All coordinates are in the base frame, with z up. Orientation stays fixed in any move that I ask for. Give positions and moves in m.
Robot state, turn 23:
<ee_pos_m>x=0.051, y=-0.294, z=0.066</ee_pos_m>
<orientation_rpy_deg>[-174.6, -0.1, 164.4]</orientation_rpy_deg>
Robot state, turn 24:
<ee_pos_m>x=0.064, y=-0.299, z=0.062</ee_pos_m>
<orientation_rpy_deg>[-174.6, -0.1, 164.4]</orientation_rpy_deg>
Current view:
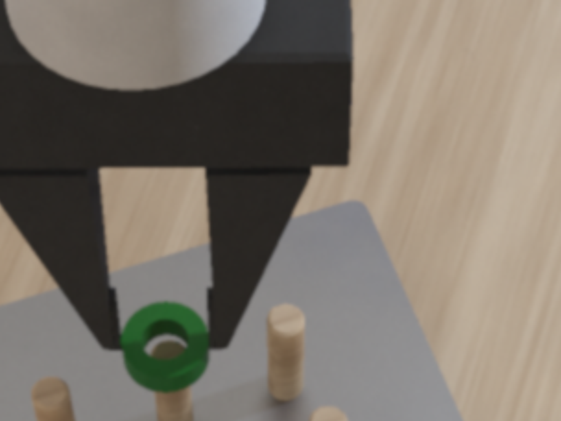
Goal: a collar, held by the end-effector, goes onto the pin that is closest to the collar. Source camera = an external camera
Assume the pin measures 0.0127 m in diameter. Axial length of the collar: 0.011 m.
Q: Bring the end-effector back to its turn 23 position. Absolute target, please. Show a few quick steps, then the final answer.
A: Now at x=0.064, y=-0.299, z=0.062
Move by x=-0.013, y=0.005, z=0.004
x: 0.064 - 0.013 = 0.051
y: -0.299 + 0.005 = -0.294
z: 0.062 + 0.004 = 0.066
Final answer: x=0.051, y=-0.294, z=0.066
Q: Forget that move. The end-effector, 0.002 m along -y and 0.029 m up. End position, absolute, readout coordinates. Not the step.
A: x=0.064, y=-0.301, z=0.091
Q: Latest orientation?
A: [-174.6, -0.1, 164.4]
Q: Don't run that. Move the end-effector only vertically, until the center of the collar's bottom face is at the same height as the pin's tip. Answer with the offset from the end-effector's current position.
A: x=0.000, y=0.000, z=0.000
